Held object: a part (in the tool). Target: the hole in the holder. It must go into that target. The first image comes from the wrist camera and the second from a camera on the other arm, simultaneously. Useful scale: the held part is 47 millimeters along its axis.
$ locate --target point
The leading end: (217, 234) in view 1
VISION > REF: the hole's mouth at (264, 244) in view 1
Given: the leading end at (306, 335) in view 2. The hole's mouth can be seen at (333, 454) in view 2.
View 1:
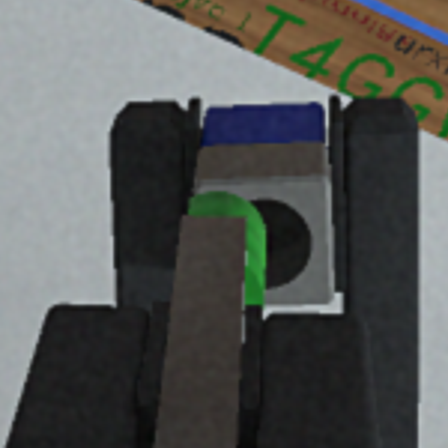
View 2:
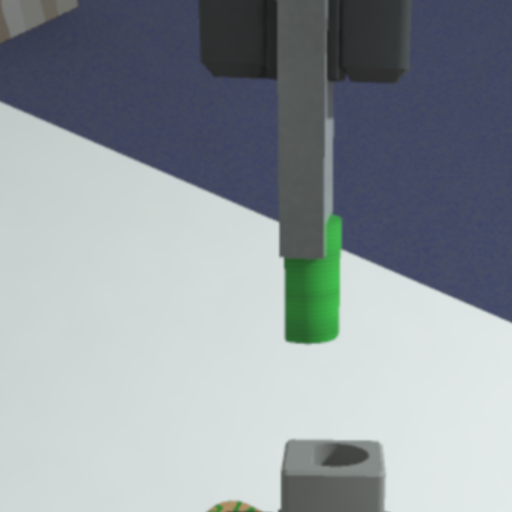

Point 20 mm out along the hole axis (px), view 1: (262, 336)
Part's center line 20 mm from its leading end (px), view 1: (208, 352)
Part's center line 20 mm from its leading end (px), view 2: (306, 135)
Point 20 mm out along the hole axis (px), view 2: (336, 262)
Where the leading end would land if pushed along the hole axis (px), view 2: (306, 439)
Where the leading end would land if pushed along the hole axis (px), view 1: (222, 187)

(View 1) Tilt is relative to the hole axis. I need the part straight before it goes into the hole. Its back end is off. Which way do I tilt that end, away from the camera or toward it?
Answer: Toward the camera.

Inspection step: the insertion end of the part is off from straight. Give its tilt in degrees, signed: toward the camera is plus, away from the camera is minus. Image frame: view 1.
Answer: 4°

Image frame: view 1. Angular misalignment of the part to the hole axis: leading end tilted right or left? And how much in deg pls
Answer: 0 degrees

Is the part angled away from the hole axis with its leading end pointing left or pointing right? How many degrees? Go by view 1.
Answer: 0 degrees

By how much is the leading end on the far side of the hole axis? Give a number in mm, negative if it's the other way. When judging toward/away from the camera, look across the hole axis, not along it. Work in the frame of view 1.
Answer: -4.4

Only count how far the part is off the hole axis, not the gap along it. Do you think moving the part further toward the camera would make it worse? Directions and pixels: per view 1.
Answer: Yes

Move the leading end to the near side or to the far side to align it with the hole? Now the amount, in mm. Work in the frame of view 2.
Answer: 4.8 mm to the near side

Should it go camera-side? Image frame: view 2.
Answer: Yes.
